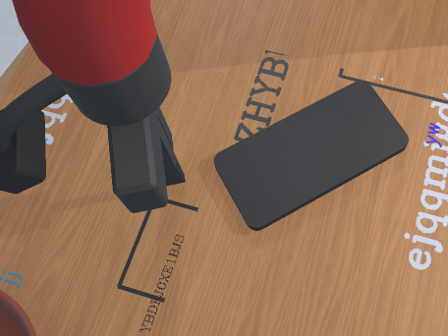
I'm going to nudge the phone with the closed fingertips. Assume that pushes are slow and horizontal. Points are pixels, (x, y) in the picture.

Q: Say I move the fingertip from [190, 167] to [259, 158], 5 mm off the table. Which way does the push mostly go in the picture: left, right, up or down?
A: right

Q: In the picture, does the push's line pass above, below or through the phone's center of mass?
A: Through it

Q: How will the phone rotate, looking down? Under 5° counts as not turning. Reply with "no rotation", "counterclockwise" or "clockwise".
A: no rotation
